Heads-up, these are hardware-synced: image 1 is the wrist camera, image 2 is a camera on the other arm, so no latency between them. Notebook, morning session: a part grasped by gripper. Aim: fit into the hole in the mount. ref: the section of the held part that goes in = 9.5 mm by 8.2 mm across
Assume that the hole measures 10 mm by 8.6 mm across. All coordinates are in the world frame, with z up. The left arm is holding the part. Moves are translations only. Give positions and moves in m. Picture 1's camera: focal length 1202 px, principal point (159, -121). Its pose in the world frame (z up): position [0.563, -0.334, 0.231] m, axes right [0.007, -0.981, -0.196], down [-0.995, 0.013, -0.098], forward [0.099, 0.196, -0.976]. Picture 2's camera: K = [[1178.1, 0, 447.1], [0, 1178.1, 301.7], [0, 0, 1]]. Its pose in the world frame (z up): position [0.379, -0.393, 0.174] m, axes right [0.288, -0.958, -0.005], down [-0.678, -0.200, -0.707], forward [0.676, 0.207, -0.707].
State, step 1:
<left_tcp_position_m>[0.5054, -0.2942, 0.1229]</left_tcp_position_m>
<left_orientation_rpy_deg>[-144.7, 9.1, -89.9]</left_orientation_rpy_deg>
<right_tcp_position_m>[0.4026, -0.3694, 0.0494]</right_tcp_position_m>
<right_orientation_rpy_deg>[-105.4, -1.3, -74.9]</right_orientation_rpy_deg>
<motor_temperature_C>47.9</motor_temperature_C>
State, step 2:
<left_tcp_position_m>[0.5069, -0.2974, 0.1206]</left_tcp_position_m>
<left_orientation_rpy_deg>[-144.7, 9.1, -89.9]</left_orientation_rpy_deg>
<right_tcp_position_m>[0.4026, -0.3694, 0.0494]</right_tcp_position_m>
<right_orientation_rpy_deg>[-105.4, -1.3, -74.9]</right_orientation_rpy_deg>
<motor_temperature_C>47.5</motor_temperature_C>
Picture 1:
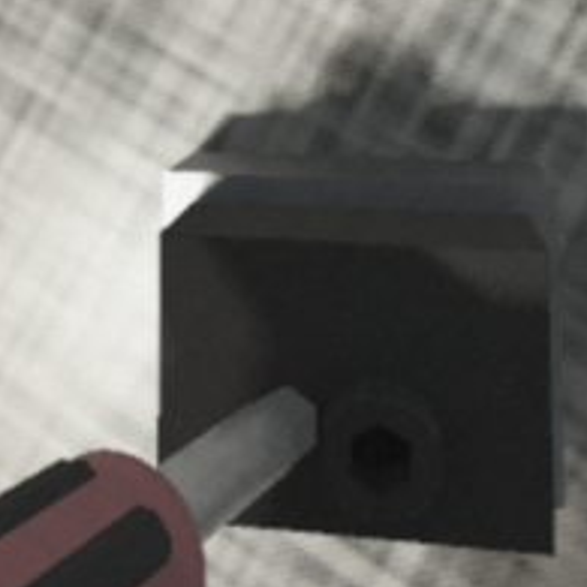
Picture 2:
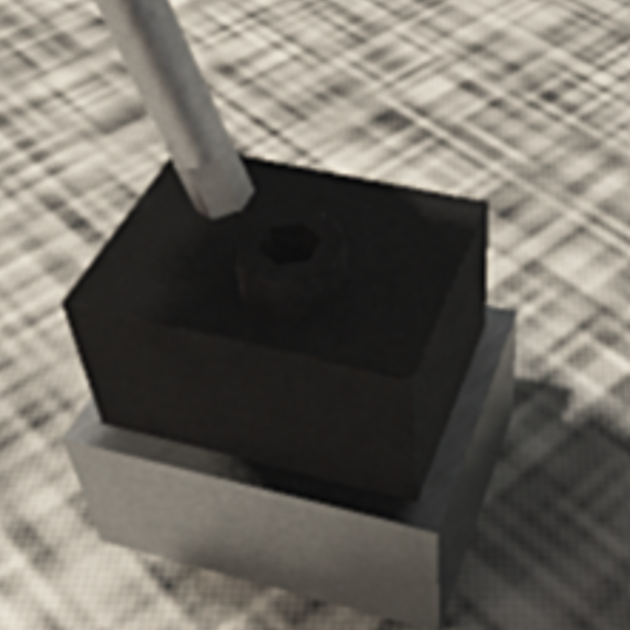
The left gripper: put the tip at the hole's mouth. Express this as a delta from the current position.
[-0.0049, -0.0124, -0.0012]
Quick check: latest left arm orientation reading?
[-144.7, 9.1, -89.9]
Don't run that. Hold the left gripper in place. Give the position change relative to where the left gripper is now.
[0.0000, 0.0000, 0.0000]
